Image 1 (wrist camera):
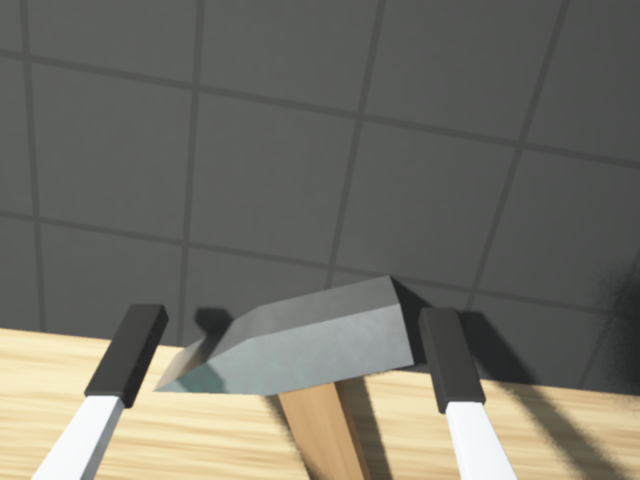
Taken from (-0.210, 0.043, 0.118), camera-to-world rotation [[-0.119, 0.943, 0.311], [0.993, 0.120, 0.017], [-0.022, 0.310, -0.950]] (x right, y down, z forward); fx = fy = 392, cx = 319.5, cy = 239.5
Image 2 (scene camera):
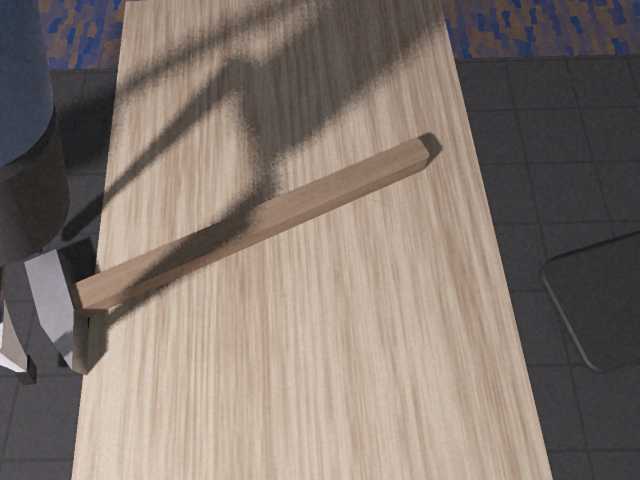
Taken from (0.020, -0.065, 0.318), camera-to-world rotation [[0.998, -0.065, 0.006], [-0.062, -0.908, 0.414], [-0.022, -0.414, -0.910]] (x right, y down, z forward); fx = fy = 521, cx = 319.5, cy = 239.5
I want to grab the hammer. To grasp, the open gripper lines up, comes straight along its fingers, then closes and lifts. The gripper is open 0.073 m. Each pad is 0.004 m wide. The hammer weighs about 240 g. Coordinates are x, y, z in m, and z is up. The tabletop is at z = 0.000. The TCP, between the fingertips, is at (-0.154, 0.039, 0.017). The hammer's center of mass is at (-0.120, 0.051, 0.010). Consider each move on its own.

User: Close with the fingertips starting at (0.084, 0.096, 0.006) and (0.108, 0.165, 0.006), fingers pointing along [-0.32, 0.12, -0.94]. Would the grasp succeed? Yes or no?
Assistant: No

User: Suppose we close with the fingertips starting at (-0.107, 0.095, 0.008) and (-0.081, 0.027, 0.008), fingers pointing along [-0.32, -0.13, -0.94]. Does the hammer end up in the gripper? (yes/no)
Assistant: yes

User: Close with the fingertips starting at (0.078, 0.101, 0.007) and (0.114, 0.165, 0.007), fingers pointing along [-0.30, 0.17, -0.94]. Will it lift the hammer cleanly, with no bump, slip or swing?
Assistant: No
